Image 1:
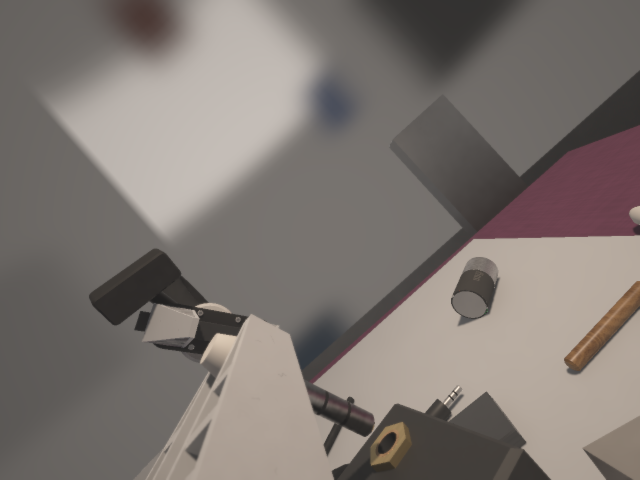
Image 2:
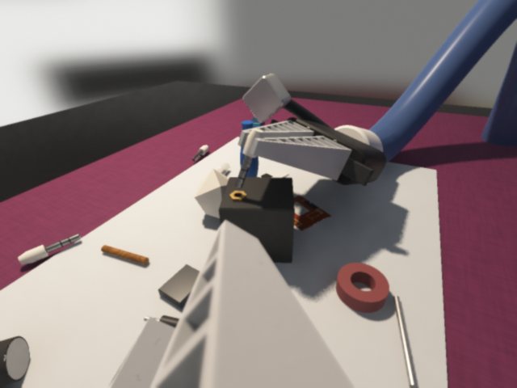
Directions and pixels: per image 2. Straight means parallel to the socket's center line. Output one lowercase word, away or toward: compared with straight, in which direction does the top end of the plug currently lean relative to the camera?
away
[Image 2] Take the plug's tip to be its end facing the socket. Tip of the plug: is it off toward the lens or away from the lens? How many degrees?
Toward the lens, 6°
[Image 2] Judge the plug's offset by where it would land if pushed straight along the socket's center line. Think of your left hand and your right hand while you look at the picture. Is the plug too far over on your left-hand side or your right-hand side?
It's too far over on the right-hand side.
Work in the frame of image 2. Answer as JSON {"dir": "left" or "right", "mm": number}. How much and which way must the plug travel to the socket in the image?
{"dir": "left", "mm": 0.6}
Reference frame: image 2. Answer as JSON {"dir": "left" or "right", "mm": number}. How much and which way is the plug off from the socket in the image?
{"dir": "right", "mm": 0.6}
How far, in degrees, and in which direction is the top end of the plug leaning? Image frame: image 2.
22° to the right
